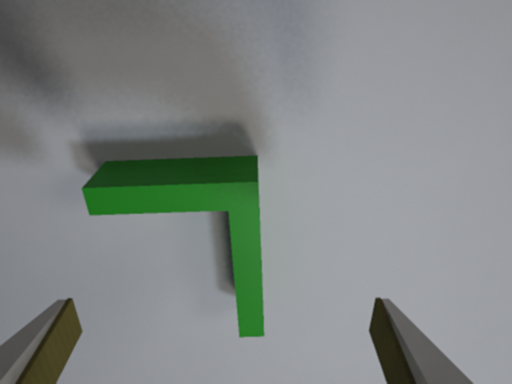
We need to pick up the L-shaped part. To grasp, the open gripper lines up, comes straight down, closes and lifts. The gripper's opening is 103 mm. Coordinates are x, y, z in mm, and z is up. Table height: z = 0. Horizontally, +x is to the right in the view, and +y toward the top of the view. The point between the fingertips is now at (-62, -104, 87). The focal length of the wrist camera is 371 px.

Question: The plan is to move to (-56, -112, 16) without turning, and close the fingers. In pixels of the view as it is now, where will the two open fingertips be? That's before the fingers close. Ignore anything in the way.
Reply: (148, 222) and (342, 222)

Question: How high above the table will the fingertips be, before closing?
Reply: 16 mm

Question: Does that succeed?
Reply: Yes

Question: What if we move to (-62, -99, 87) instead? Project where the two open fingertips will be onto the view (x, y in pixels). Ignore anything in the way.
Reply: (74, 303) and (373, 302)

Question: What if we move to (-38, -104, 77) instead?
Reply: (155, 292) and (428, 292)
